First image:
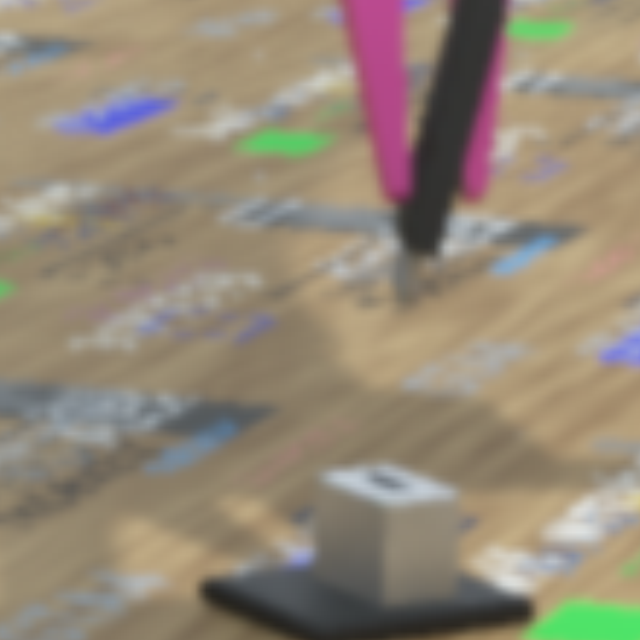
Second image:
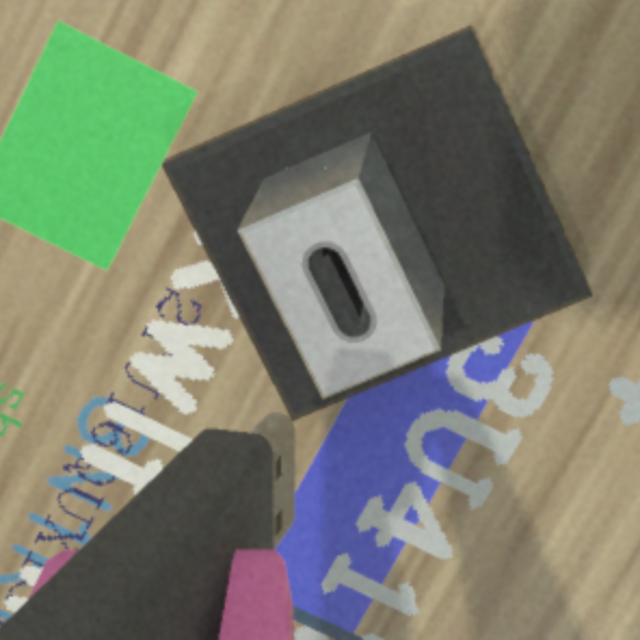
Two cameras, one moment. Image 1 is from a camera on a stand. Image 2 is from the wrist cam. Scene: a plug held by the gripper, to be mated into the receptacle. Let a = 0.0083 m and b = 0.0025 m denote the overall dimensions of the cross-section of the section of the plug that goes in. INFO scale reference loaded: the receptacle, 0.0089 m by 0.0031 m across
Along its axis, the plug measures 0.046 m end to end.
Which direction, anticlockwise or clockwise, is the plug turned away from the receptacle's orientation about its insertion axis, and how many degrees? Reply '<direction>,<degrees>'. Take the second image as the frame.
clockwise,24

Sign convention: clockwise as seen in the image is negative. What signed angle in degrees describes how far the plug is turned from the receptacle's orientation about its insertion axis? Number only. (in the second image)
-24

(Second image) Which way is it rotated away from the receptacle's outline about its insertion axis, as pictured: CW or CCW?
CW

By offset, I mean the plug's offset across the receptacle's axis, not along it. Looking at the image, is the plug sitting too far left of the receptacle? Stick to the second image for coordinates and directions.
Yes

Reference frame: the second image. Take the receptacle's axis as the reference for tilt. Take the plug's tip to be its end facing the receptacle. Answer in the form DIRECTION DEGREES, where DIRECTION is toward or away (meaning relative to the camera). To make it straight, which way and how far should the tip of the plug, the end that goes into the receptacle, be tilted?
toward 3

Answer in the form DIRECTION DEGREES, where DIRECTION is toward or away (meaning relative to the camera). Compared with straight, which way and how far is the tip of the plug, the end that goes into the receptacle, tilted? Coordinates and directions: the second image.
away 3

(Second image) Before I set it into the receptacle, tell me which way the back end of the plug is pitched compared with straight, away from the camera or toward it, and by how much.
Toward the camera by 3°

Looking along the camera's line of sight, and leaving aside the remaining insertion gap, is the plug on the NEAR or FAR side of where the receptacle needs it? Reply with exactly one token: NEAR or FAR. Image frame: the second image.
FAR

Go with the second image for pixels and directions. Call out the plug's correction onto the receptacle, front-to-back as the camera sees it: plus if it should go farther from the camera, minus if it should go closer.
-2 mm

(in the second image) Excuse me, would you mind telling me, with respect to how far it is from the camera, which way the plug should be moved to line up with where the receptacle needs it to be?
Nearer the camera

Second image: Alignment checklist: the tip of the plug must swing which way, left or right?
left

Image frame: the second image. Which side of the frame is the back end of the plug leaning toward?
Left

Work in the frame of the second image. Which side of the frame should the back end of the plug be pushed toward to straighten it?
Right
